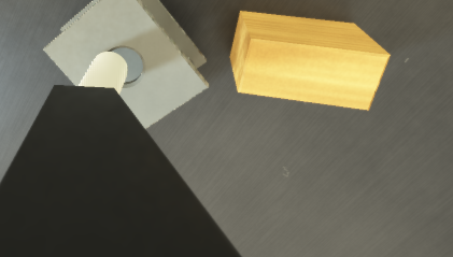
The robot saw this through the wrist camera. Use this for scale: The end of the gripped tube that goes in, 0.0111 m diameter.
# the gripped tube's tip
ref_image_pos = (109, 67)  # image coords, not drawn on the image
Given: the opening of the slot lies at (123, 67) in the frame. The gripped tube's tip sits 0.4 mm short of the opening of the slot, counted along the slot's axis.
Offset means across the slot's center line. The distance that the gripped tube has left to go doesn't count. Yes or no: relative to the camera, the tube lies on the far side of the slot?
Yes
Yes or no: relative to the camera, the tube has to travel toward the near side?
Yes
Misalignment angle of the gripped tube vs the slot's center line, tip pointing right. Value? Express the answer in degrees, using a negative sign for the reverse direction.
1.3
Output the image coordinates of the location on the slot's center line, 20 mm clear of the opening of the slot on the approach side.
(113, 93)
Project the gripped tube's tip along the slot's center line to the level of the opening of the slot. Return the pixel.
(110, 67)
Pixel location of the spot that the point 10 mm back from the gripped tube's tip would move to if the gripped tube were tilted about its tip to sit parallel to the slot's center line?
(104, 80)
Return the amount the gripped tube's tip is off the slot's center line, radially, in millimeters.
3.9
